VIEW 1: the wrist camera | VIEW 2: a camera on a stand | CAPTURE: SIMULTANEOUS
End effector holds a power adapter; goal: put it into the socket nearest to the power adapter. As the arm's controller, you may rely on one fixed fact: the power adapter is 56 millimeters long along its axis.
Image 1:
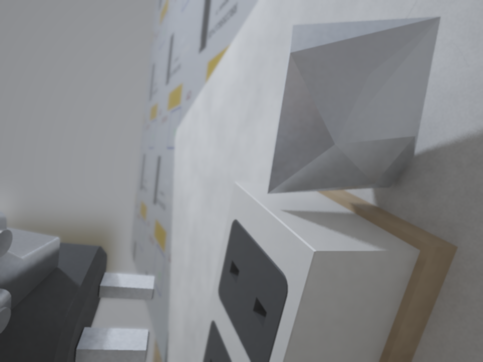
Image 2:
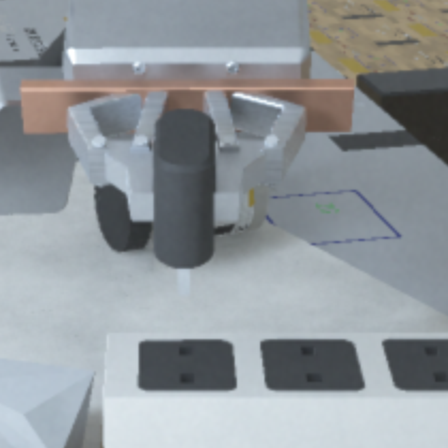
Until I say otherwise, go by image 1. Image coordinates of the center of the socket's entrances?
x=245, y=289
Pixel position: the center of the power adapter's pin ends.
x=151, y=313
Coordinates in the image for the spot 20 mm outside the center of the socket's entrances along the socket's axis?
x=186, y=293
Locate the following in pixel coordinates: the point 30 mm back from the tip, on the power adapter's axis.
x=25, y=308
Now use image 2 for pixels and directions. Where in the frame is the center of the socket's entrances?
x=186, y=364
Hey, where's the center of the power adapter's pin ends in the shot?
x=184, y=274
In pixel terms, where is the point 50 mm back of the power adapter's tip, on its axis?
x=184, y=152
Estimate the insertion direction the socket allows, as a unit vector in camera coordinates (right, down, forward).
[0.02, 0.93, 0.37]
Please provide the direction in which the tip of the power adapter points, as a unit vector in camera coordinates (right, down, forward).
[0.03, 0.85, 0.53]
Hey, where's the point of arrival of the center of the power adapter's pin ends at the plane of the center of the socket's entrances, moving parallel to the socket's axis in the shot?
x=184, y=353
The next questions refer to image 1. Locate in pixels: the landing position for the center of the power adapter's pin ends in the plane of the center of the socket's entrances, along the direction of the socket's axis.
x=257, y=305
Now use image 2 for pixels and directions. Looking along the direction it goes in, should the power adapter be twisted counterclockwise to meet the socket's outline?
Yes.
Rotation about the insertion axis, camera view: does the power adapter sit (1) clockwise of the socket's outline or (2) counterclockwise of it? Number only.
1
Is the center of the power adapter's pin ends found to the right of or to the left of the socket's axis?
Left
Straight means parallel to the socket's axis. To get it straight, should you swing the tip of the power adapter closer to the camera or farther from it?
closer
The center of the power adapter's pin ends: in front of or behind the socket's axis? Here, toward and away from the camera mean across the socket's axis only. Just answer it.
Behind
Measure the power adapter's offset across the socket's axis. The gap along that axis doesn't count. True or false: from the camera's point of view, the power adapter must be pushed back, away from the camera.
False
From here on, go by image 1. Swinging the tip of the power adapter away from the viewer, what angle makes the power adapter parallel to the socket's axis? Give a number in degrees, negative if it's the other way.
8
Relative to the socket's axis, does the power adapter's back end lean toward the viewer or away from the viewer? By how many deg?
Away, 8°
